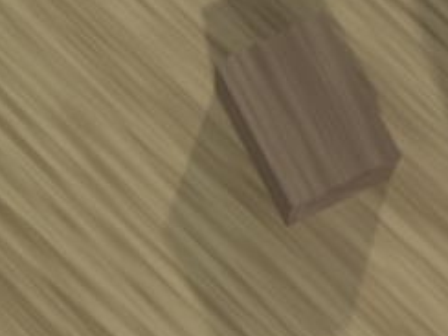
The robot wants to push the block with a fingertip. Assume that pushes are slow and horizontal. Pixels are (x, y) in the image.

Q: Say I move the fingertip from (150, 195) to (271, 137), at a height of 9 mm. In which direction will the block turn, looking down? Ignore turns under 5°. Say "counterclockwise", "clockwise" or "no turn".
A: no turn
